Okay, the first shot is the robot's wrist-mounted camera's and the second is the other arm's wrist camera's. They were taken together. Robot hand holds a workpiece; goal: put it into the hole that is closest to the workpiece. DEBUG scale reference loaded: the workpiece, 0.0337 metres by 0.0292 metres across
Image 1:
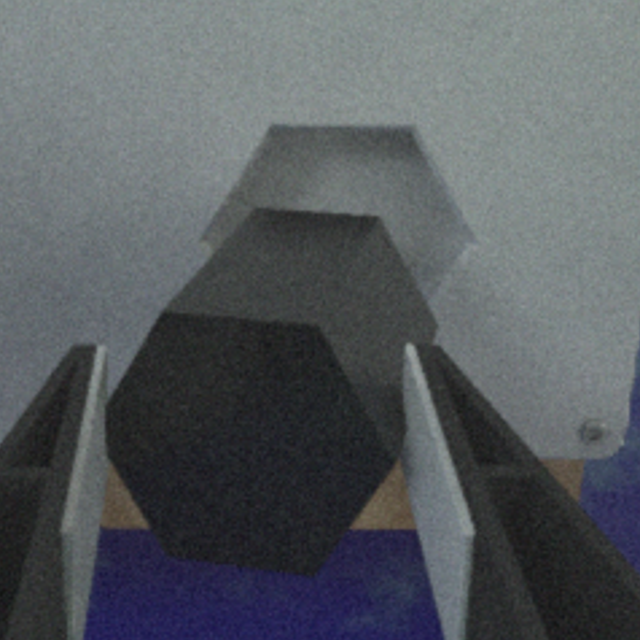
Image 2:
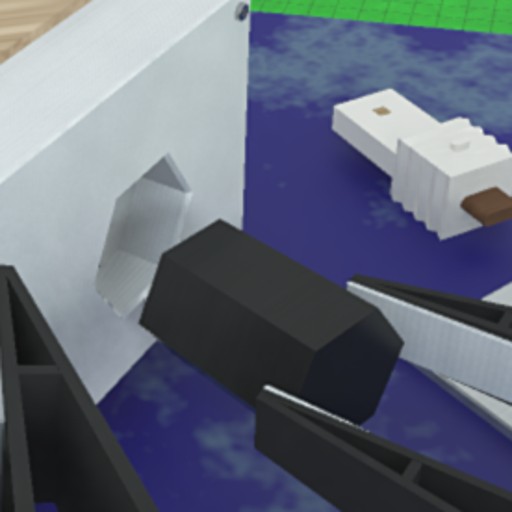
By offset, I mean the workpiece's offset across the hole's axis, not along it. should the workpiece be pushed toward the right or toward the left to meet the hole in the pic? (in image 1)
toward the right
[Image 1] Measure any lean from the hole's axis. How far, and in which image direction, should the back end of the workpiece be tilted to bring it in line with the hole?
14° to the right
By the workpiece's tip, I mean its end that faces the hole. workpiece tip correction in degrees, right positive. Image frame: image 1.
-14
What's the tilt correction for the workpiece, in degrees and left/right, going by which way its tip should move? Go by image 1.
14° left
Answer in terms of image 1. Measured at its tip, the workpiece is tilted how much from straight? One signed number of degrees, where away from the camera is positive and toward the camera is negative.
+7°
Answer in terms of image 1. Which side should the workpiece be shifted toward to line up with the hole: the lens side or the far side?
the lens side
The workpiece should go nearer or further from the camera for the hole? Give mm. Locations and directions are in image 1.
Nearer, 3 mm.
